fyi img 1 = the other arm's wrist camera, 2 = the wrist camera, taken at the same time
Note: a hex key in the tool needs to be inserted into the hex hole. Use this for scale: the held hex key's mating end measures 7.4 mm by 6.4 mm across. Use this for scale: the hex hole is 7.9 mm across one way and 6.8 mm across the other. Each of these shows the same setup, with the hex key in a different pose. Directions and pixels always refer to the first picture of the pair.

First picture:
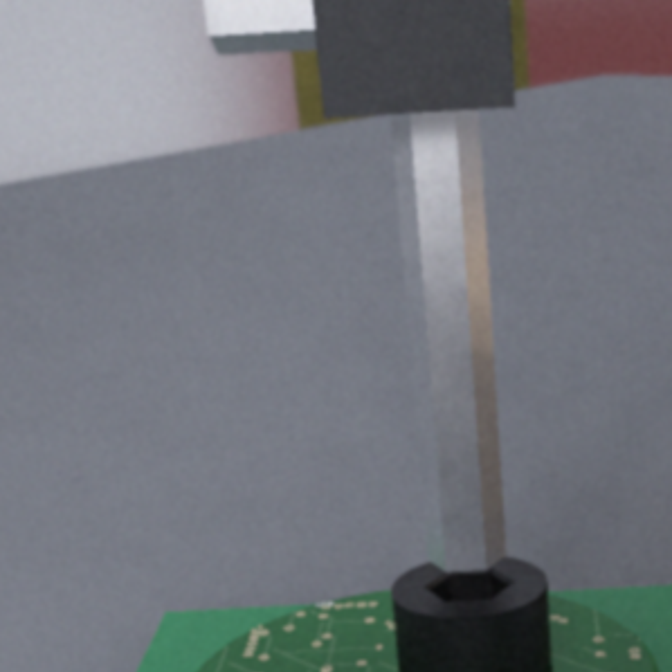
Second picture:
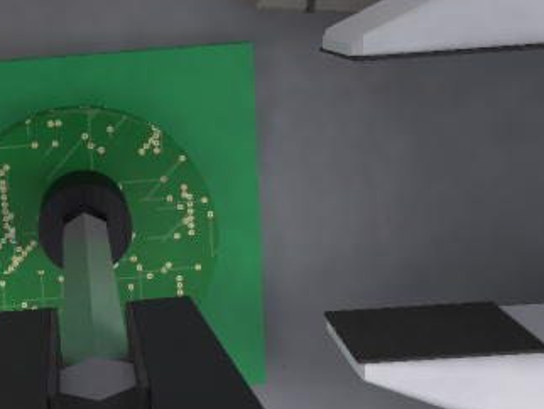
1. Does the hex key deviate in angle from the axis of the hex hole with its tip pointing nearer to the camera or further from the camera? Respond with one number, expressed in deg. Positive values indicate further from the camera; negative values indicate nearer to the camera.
0
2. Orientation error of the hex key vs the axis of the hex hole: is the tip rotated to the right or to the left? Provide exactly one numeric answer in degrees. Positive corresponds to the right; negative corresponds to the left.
0
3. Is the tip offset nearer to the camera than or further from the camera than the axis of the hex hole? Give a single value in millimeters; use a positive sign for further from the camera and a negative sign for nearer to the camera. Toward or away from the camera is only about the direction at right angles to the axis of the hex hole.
0.0
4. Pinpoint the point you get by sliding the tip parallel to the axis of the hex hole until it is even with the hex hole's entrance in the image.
[469, 584]

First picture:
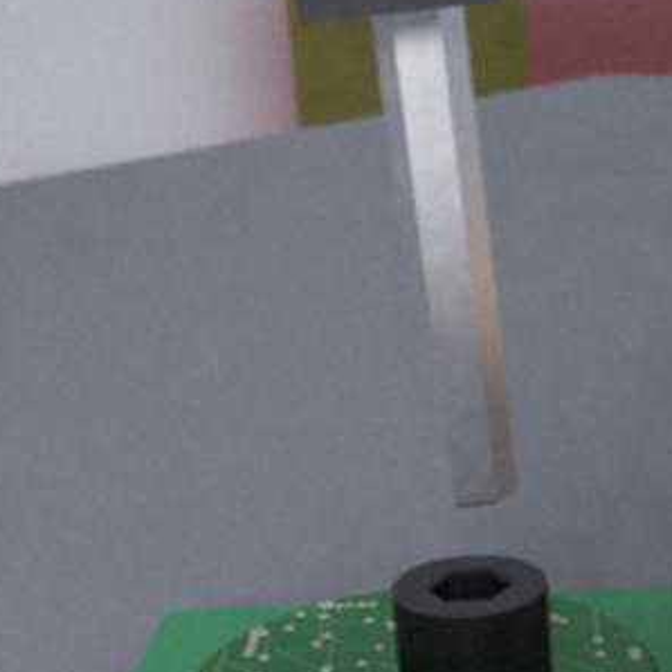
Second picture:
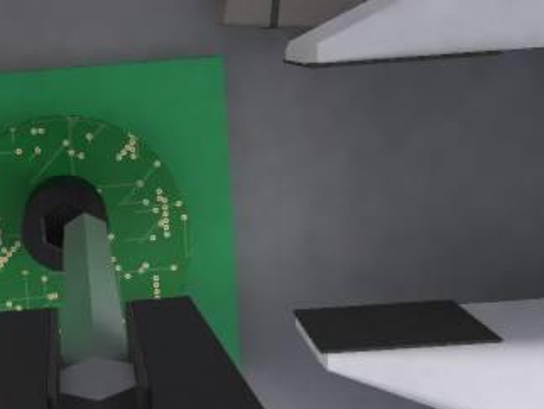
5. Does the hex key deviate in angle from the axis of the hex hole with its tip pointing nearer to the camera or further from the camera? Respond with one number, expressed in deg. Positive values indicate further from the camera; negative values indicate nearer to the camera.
0
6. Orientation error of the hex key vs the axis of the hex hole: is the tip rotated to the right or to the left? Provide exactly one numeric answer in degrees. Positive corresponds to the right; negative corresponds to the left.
3
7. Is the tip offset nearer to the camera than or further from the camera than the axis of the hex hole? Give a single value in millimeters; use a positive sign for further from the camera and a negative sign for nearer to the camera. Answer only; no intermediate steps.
-3.4
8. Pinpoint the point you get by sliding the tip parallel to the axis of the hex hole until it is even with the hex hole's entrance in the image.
[484, 598]

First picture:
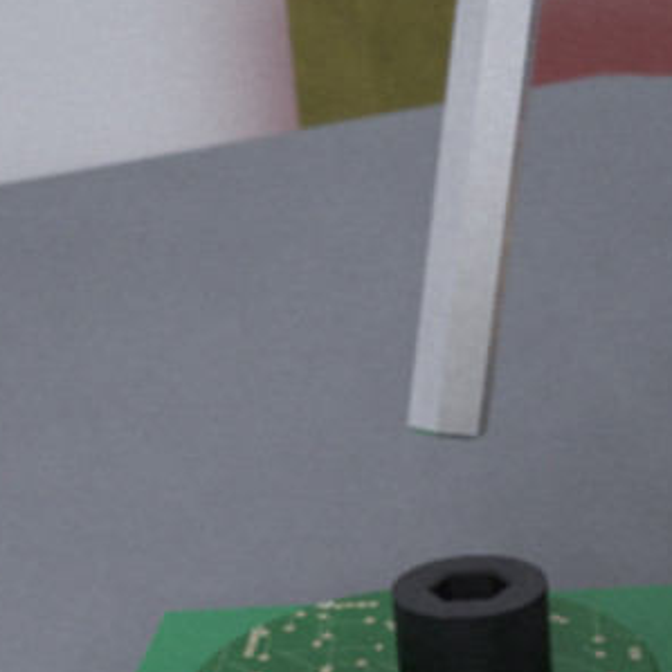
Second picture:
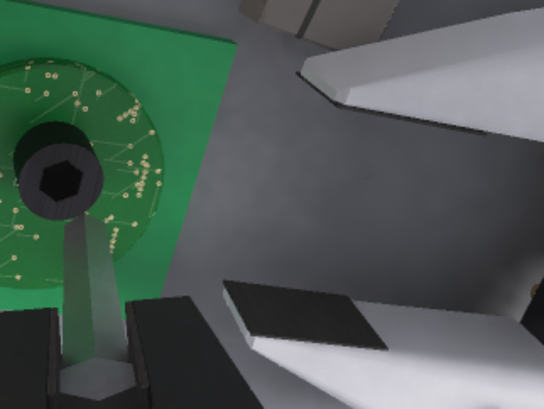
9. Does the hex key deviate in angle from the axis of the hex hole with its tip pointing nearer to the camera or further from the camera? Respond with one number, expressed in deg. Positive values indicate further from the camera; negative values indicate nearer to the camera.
-11
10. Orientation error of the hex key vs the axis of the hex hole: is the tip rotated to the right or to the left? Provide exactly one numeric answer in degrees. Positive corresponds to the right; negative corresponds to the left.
-11
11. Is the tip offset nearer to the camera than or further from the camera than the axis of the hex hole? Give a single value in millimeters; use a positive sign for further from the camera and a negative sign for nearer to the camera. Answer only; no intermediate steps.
-1.6
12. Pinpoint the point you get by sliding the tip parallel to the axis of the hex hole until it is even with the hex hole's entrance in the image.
[459, 592]

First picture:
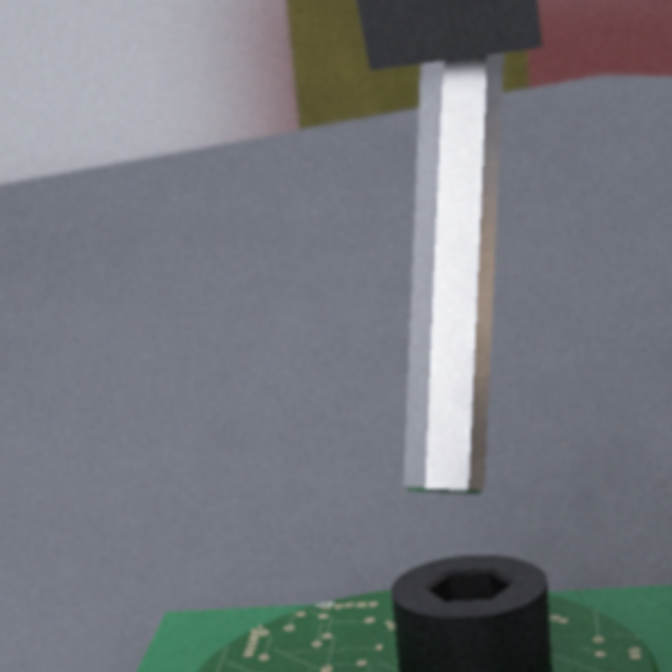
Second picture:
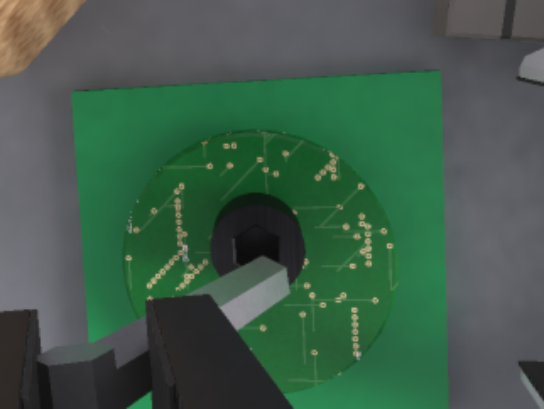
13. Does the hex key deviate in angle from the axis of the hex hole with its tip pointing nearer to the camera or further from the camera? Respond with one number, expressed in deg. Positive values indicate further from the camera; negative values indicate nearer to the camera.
-20
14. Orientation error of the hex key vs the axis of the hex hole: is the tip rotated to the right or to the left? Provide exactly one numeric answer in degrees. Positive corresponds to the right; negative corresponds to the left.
-7
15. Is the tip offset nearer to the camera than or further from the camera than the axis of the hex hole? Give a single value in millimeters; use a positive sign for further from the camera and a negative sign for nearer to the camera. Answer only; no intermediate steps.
-1.2
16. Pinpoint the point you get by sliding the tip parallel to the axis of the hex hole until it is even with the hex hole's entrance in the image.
[451, 591]

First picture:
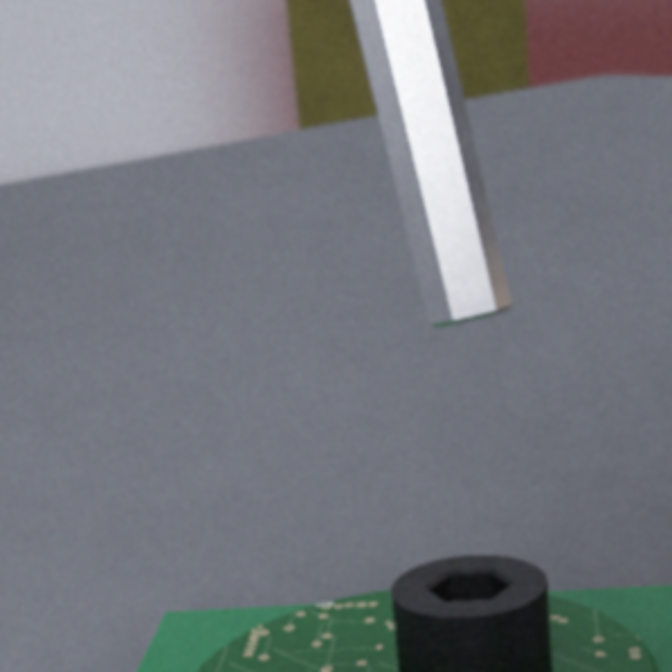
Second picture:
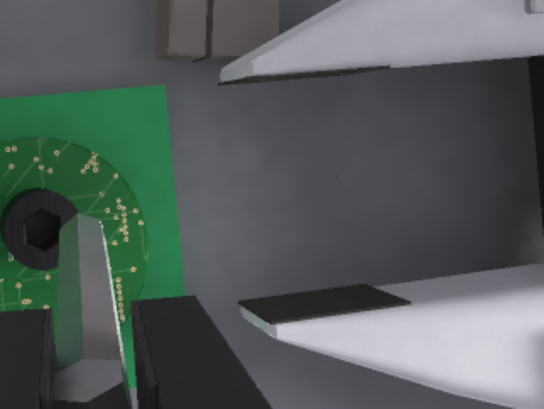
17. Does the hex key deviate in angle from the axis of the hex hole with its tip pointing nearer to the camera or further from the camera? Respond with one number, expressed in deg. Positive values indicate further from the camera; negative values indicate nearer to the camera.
-11
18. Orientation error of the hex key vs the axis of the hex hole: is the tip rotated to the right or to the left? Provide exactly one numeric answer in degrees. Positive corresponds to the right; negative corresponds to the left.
9
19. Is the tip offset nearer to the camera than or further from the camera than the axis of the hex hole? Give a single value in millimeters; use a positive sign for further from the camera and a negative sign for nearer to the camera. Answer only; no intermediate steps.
-2.6
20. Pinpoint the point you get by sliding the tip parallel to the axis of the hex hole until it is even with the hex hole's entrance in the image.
[490, 594]
